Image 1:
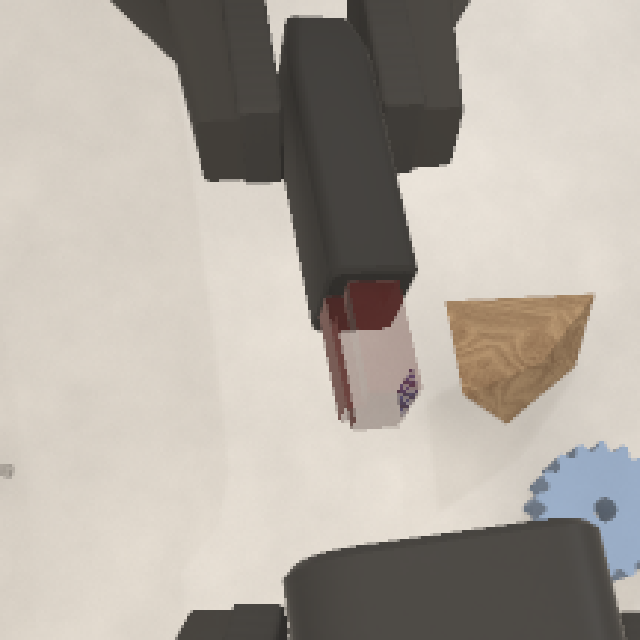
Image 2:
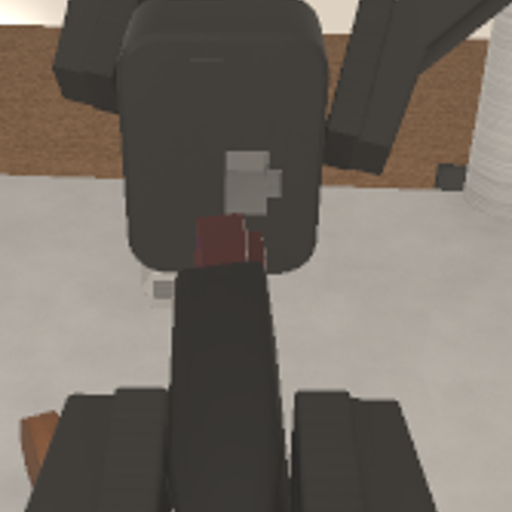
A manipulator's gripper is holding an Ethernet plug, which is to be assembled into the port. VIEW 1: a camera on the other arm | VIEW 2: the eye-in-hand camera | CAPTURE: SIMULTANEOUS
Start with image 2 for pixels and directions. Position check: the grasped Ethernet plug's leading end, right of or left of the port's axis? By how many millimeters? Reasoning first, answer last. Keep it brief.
Leading end at [225, 249], port at [246, 183]
Gap along the axis ≈ 21.9 mm
Pushed straight in, it lands at [227, 173]
Its miss has a component of 18.9 px left
Scale that way ≈ 6.16 px/mm
Offset = 18.9 / 6.16 = 3.1 mm
Answer: 3.1 mm left
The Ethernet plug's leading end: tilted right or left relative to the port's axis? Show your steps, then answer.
Leading end at [225, 249]
30 mm back along its center line: [229, 391]
If it were straight, that would be at [221, 394]
The difference has a component of 7.4 px right
At about 8.66 px/mm, that's 7.4 / 8.66 = 0.9 mm
Its rear end leans asin(0.9 / 30) = 2° that way, so its leading end points left
Answer: left
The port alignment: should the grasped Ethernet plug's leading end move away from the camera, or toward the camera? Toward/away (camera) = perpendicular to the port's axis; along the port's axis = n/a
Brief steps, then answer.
Image 2: leading end at [225, 249], port at [246, 183]
Image 1: leading end at [385, 411], port at [388, 589]
Let g be the gap along the axis, d the offset away from image 2's camera, and s the offset to the right in image 2
s ≈ -3.1 mm
In image 2 it looks 9.2 mm out along the axis: 0.5 g + 0.87 d + 0.02 s = 9.2
In image 1 it looks 21.8 mm out along the axis: 0.98 g - 0.18 d + 0.02 s = 21.8
Solving: g = 21.9 mm, d = -2.0 mm
Answer: away
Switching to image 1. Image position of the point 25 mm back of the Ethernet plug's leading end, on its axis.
[349, 235]
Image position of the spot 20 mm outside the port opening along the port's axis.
[362, 434]
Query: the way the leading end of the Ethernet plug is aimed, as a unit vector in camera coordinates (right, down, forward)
[0.20, 0.95, -0.23]
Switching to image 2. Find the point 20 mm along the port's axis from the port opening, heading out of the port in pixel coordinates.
[246, 252]
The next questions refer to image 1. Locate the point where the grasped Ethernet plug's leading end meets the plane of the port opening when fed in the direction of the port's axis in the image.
[415, 582]
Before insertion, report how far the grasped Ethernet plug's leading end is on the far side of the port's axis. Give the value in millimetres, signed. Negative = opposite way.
-1.4
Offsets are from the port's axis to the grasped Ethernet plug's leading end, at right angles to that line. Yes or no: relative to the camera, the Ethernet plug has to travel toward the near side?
No
